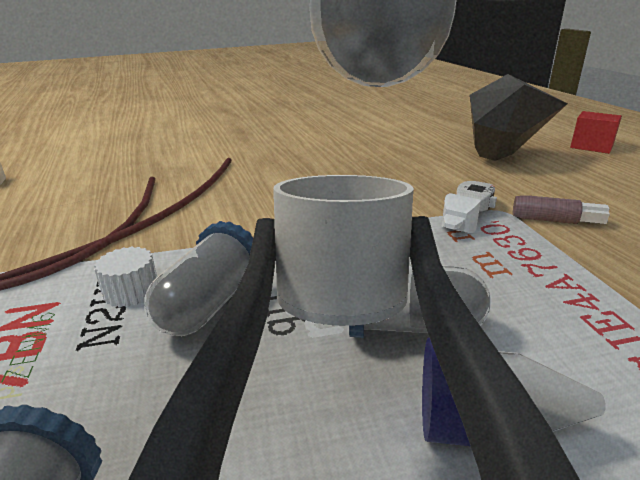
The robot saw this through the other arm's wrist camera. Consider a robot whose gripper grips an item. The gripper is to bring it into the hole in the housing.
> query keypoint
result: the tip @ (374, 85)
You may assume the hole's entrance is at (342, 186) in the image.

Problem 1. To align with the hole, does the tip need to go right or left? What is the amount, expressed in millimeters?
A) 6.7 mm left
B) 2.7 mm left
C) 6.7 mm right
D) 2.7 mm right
A
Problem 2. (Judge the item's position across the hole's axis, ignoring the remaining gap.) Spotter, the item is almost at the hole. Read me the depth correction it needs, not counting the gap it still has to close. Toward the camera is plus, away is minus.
-8.4 mm
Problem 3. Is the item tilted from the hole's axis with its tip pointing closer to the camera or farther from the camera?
Farther
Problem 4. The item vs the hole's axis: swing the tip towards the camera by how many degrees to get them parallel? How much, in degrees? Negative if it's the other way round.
4.2
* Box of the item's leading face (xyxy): [361, 84, 388, 87]
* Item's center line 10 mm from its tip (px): (379, 34)
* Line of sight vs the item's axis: 86.6°
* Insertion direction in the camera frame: [0.00, 0.95, 0.30]
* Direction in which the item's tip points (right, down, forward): [-0.04, 0.93, 0.37]
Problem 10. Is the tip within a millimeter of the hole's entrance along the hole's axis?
No
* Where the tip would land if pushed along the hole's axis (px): (371, 193)
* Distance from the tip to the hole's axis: 10.8 mm
